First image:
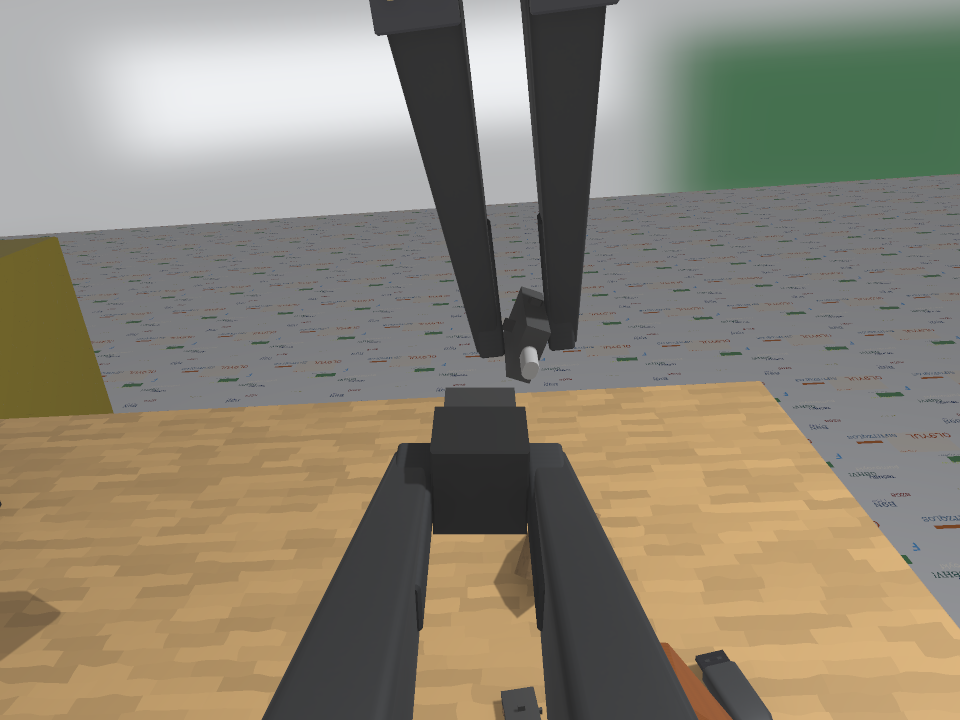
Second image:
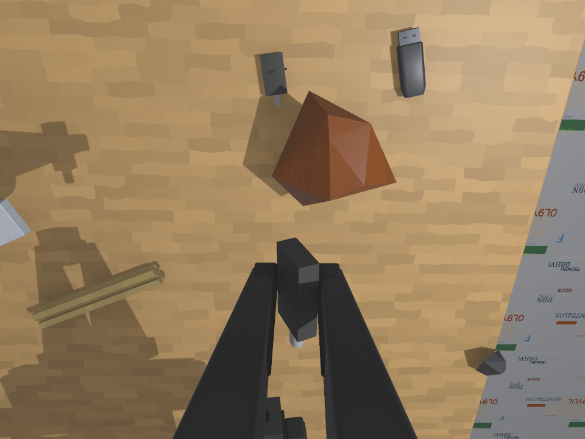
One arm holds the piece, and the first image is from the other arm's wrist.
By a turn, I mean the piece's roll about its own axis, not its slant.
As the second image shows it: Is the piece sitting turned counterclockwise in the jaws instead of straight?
Yes
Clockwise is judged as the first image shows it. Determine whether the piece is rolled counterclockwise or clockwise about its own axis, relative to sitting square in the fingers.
Clockwise
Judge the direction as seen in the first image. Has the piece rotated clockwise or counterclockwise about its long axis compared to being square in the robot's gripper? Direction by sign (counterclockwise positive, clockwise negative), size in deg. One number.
-26
